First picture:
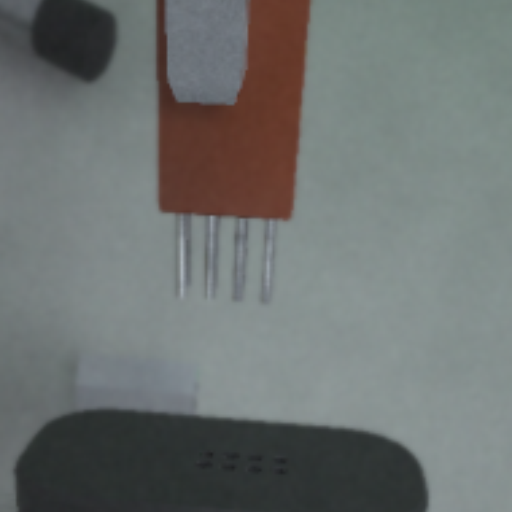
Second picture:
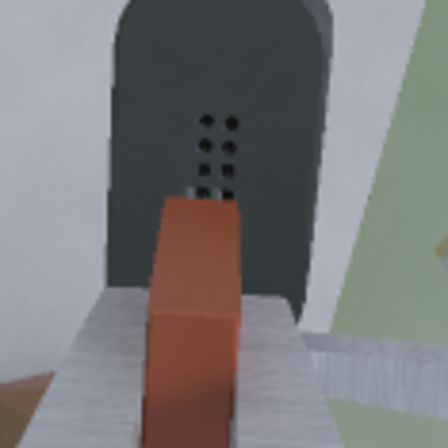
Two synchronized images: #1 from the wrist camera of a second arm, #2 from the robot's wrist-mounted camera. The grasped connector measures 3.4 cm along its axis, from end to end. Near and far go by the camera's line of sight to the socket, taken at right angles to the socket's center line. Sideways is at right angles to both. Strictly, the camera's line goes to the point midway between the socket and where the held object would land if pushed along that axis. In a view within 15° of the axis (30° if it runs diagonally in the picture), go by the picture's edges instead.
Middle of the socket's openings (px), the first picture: [242, 461]
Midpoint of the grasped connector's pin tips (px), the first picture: [225, 293]
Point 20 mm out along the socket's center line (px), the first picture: [255, 263]
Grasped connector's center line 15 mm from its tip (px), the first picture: [231, 115]
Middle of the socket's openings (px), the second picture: [216, 159]
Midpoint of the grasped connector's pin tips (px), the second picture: [199, 232]
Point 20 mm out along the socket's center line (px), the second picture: [190, 213]
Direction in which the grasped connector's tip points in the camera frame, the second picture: [0.03, -0.38, 0.92]
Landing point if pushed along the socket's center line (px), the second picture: [220, 183]
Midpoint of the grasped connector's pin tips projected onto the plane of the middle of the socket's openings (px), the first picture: [216, 462]

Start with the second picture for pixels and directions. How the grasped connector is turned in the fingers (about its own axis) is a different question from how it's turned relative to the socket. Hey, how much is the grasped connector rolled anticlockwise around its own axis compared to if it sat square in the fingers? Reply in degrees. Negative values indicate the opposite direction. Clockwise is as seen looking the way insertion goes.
0

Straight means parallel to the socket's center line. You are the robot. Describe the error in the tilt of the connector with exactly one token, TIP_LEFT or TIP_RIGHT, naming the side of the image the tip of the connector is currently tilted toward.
TIP_LEFT

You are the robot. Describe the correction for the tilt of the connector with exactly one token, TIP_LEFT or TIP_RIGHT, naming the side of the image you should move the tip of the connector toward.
TIP_RIGHT

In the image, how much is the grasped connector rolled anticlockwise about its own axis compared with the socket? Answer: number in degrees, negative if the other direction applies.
0

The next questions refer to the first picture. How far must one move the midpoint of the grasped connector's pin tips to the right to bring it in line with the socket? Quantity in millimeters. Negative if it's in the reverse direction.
+2.6
